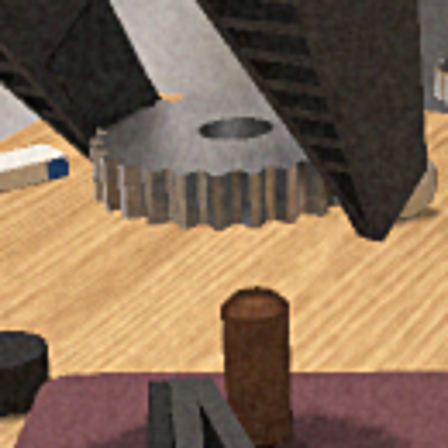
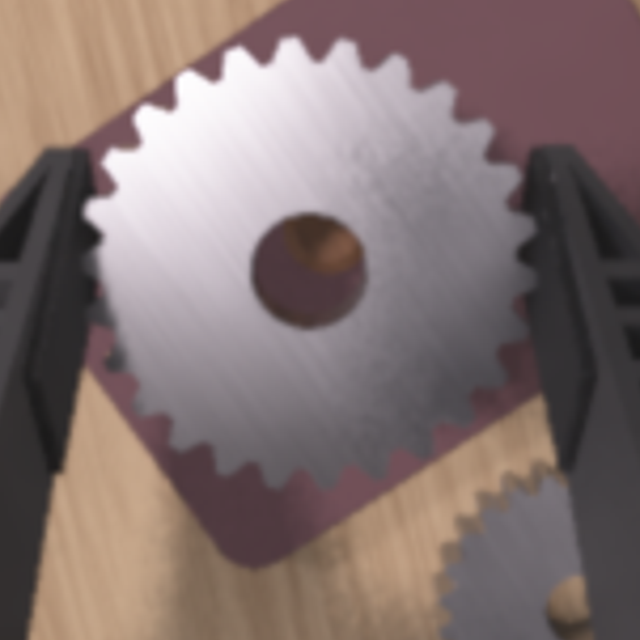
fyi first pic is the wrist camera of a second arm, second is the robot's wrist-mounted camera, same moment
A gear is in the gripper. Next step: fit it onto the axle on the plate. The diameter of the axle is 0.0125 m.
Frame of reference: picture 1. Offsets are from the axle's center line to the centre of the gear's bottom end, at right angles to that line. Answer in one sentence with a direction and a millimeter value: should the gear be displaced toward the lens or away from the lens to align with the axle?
It should be displaced 1.4 mm toward the lens.
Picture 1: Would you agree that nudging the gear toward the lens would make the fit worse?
No
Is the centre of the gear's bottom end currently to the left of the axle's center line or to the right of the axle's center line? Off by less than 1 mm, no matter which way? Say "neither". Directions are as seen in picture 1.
left
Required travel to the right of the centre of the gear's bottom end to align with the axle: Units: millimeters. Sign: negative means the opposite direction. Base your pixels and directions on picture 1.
2.2
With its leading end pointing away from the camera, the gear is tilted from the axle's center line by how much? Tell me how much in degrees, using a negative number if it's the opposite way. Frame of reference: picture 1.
0
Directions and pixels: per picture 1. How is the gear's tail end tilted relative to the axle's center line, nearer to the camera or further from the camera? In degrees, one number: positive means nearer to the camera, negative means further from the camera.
0
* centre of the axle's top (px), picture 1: (254, 295)
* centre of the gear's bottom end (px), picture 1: (237, 180)
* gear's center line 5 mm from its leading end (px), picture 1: (236, 152)
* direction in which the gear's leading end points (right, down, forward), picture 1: [0.09, 0.87, 0.49]
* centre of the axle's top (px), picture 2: (328, 231)
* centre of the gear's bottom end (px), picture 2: (309, 258)
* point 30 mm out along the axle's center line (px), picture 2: (332, 267)
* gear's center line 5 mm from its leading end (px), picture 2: (309, 265)
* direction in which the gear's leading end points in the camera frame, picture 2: [0.00, -0.15, 0.99]
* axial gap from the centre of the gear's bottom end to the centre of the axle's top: 21.4 mm
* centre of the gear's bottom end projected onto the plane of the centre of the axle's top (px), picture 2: (309, 233)
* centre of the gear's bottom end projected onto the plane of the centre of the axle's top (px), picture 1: (242, 293)
